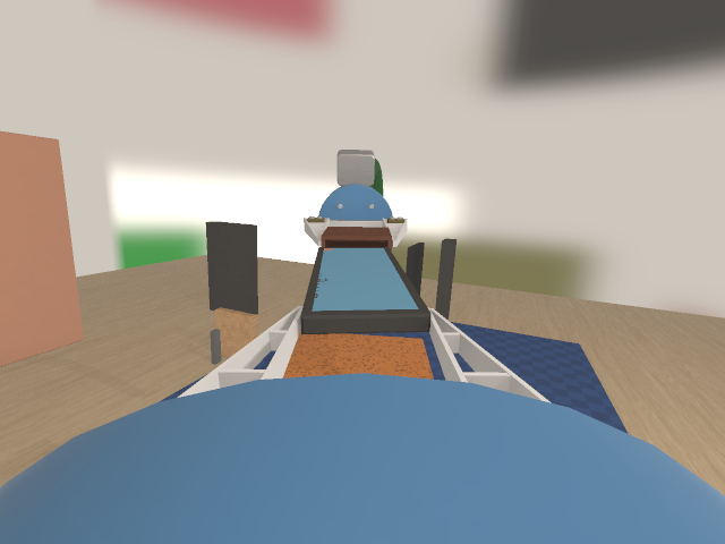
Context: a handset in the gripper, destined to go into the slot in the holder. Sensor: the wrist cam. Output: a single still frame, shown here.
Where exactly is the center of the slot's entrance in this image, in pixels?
[356, 246]

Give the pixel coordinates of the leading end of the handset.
[353, 251]

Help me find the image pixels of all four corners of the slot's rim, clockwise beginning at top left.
[324, 239], [388, 240], [387, 253], [325, 252]

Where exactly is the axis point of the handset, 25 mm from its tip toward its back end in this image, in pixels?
[355, 261]

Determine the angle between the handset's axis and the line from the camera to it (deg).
13 degrees

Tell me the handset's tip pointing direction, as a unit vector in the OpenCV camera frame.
[-0.07, -0.27, 0.96]

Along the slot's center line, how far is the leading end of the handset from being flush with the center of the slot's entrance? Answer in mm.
Unclear from nearly end-on: probably 31 to 59 mm. A side view would settle it.

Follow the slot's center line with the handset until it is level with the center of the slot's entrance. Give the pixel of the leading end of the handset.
[355, 241]

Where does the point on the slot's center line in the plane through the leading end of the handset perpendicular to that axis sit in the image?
[355, 257]

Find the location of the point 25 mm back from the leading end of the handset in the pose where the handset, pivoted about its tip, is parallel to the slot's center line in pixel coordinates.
[352, 261]

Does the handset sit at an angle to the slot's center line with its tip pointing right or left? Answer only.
Left

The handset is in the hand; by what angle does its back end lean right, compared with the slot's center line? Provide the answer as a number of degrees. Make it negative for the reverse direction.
4

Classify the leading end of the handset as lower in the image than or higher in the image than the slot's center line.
Higher

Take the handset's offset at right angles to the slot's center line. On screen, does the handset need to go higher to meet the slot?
No
